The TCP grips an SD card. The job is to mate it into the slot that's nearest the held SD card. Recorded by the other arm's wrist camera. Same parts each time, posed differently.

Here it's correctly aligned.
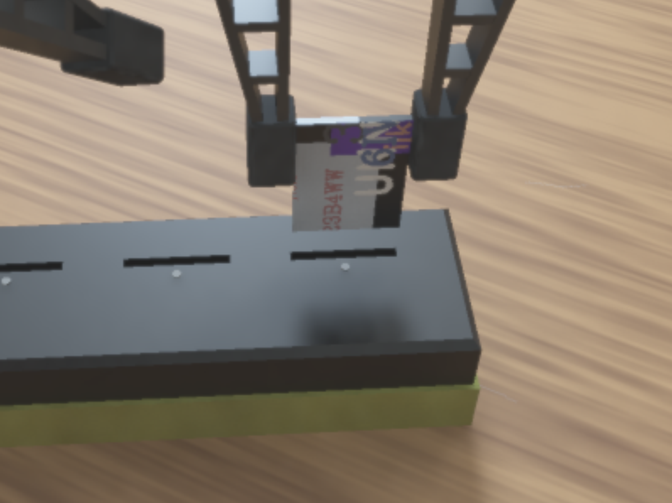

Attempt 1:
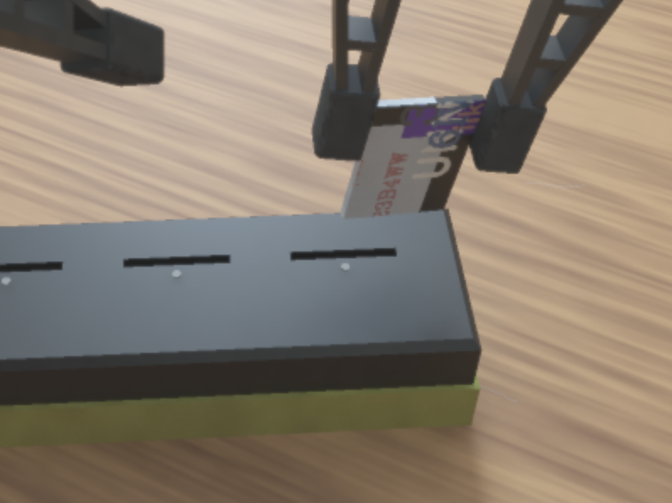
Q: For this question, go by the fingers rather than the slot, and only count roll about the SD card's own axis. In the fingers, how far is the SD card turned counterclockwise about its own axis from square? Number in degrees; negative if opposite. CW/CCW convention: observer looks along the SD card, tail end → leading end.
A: 12.3
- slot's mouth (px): (343, 254)
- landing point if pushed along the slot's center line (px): (386, 257)

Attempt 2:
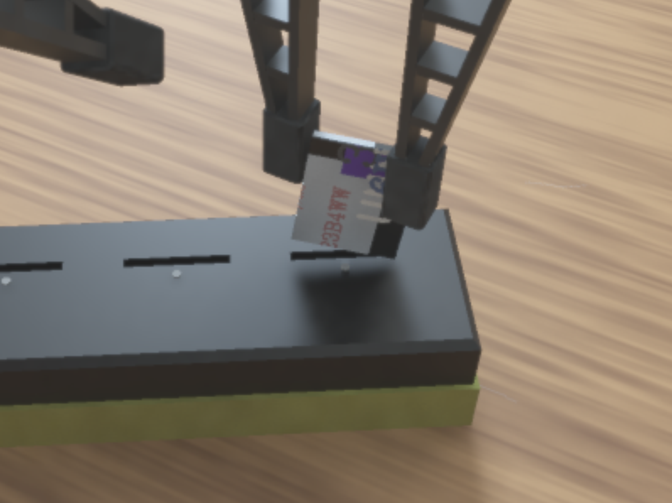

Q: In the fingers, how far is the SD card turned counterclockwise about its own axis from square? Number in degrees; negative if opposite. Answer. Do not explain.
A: 20.0

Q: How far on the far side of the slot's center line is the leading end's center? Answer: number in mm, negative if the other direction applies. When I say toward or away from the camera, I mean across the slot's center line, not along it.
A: 0.0
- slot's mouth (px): (343, 254)
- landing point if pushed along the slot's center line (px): (342, 254)

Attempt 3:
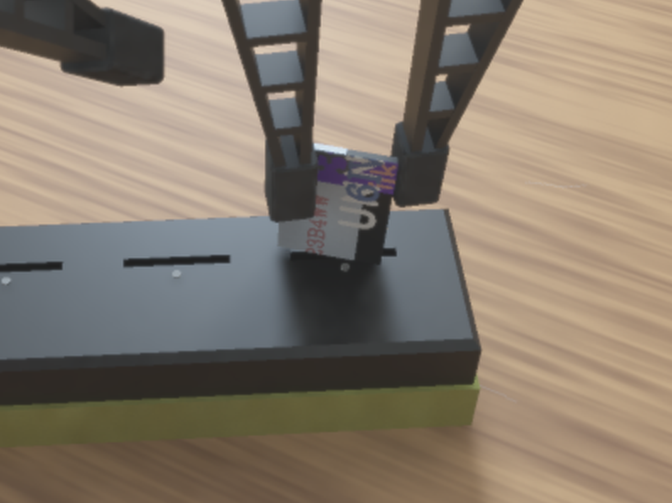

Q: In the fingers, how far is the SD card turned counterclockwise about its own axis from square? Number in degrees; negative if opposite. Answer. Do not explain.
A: -20.7

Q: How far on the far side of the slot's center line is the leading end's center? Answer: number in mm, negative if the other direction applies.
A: -0.5
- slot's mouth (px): (343, 254)
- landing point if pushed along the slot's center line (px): (329, 254)

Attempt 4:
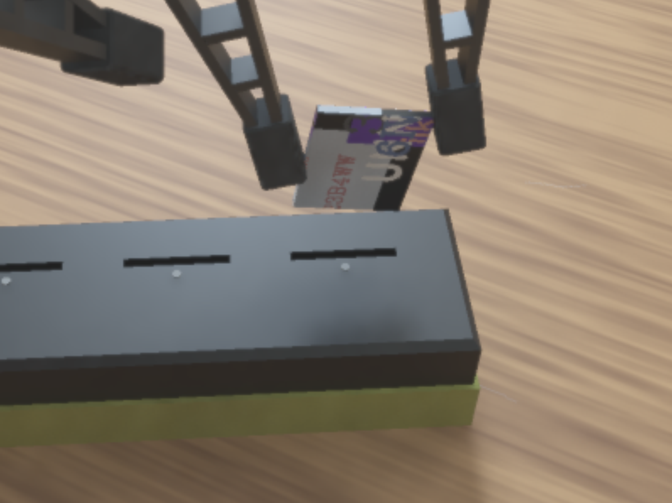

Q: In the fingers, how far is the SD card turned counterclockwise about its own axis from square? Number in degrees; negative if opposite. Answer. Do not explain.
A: -2.3

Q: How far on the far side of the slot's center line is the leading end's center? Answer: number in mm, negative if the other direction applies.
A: 2.5
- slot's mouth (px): (343, 254)
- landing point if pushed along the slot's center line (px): (342, 245)

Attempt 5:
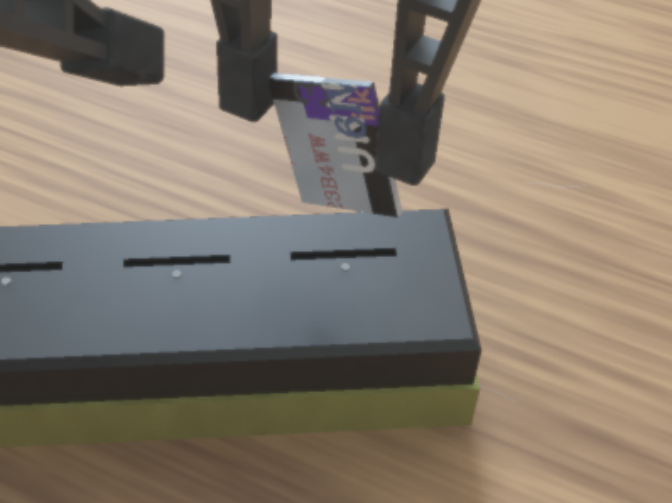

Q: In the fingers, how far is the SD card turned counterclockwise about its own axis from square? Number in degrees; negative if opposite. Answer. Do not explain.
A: -0.4

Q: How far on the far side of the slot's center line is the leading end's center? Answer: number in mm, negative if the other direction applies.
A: -3.1
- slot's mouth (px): (343, 254)
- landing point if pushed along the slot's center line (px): (346, 264)

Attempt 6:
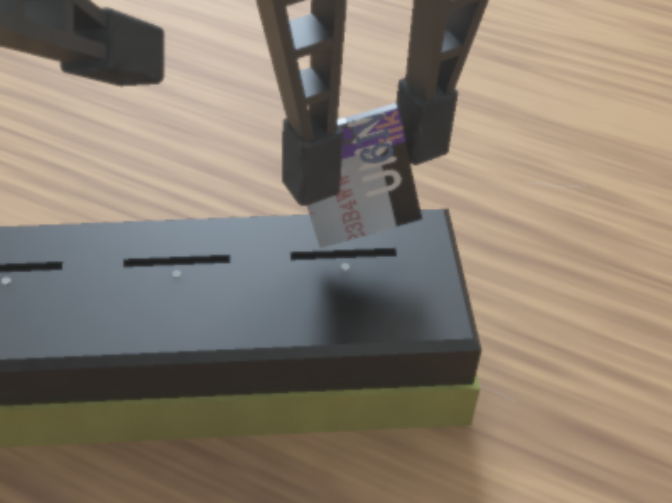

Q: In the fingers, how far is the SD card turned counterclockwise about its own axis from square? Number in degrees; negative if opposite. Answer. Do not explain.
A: -19.5

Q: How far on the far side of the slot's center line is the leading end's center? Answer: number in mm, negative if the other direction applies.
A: 2.0
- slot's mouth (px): (343, 254)
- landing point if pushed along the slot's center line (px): (368, 249)

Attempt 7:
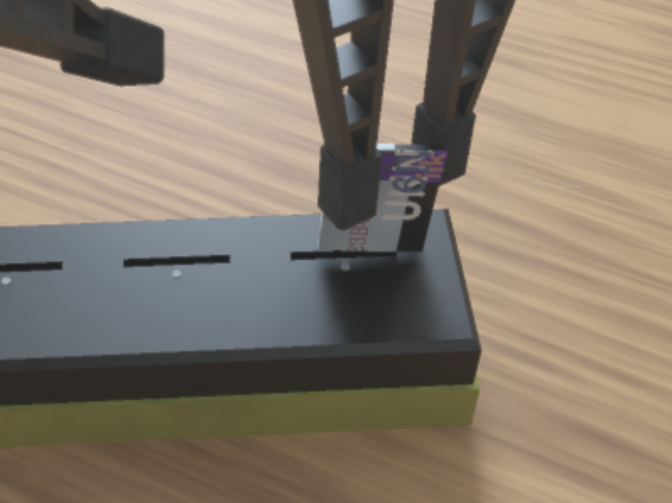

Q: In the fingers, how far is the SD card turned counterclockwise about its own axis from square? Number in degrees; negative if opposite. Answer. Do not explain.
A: -30.7

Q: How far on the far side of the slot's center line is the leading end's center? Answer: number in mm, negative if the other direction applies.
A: 1.2
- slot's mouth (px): (343, 254)
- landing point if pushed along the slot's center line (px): (369, 252)
